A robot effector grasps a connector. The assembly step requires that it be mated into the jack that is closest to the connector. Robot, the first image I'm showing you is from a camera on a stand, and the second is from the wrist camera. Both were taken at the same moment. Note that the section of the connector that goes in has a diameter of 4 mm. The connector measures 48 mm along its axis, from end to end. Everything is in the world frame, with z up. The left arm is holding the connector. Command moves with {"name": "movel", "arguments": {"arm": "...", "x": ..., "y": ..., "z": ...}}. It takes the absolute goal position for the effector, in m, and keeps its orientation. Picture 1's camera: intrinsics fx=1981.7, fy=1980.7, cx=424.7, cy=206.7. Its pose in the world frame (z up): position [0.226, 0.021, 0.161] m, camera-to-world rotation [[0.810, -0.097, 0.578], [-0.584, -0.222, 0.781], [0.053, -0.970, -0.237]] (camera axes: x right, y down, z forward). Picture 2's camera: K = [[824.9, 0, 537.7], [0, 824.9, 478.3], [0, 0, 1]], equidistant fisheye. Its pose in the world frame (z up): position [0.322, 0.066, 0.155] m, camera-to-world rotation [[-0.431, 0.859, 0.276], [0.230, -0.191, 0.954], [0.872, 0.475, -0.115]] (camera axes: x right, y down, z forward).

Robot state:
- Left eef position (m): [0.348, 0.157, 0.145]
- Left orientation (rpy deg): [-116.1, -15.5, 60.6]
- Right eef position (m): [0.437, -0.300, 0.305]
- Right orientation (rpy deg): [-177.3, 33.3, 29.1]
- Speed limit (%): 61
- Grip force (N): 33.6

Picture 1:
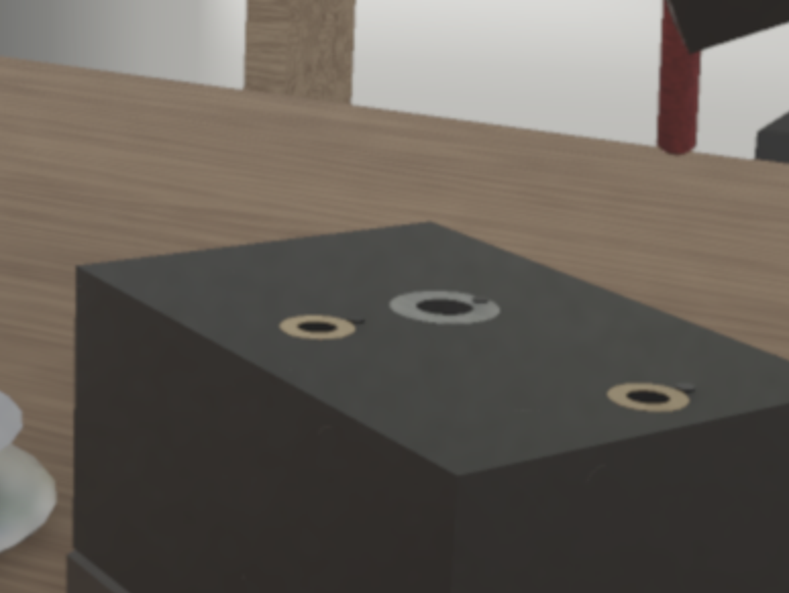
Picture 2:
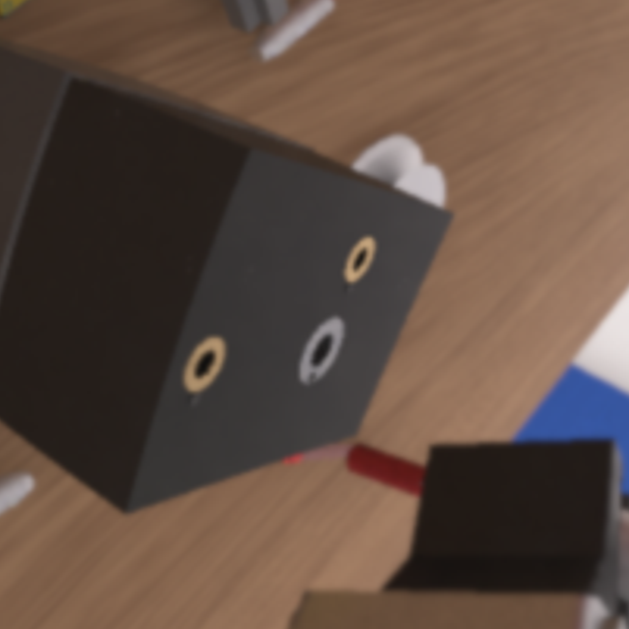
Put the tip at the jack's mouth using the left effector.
{"name": "movel", "arguments": {"arm": "left", "x": 0.347, "y": 0.157, "z": 0.119}}
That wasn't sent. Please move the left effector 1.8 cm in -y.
{"name": "movel", "arguments": {"arm": "left", "x": 0.348, "y": 0.139, "z": 0.145}}
